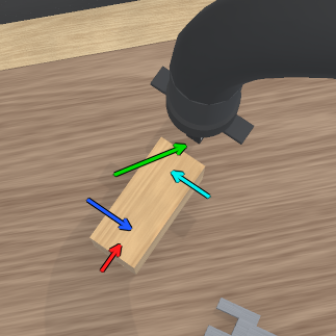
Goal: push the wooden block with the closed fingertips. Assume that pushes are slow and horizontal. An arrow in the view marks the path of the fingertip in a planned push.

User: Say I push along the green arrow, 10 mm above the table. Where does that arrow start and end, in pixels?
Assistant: From (115, 174) to (184, 146)

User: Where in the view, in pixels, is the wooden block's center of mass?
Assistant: (148, 207)

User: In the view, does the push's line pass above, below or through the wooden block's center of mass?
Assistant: Above it

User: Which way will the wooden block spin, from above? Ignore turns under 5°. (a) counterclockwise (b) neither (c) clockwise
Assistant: c
